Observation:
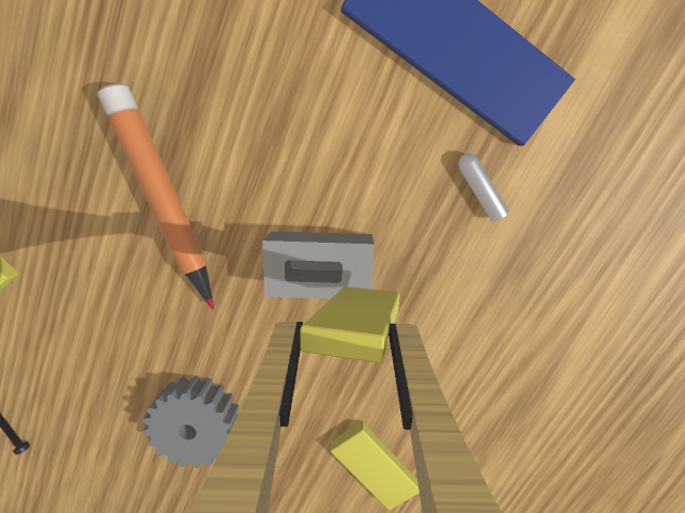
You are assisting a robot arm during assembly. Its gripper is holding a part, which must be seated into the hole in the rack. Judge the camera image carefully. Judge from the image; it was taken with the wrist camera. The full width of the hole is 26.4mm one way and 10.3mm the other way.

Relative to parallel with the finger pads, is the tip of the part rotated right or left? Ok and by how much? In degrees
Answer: 13° right

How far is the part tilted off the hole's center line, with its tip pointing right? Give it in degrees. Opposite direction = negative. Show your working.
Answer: Tip at (370, 298)
50 mm back along its center line: (344, 337)
If it were straight, that would be at (378, 363)
The difference has a component of 35.6 px left
At about 3.39 px/mm, that's 35.6 / 3.39 = 10.5 mm
Its rear end leans asin(10.5 / 50) = 12° that way, so its tip points right
Answer: 12

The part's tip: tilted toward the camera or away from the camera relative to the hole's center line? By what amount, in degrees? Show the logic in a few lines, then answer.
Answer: Tip at (370, 298)
50 mm back along its center line: (344, 337)
If it were straight, that would be at (378, 363)
The difference has a component of 20.6 px toward the camera
At about 3.01 px/mm, that's 20.6 / 3.01 = 6.8 mm
Its rear end leans asin(6.8 / 50) = 8° that way, so its tip points away from the camera
Answer: 8° away

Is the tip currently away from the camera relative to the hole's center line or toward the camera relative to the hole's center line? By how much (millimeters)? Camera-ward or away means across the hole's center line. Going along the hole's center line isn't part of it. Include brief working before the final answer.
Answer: Tip at (370, 298), hole at (313, 271)
Gap along the axis ≈ 15.0 mm
Pushed straight in, it lands at (368, 285)
Its miss has a component of 9.4 px away from the camera
Scale that way ≈ 2.05 px/mm
Offset = 9.4 / 2.05 = 4.6 mm
Answer: 4.6 mm away

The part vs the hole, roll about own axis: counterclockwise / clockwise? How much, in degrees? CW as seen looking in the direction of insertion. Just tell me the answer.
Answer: 1° clockwise

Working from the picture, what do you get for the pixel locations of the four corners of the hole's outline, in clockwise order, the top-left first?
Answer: (284, 260), (342, 261), (341, 283), (284, 281)

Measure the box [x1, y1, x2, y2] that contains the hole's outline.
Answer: [284, 260, 342, 283]

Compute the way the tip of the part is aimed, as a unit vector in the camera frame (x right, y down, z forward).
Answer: [0.22, -0.13, 0.97]

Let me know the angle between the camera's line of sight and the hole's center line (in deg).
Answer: 20

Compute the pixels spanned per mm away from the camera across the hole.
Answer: 2.1

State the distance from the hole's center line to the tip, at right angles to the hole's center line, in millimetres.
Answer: 26.3
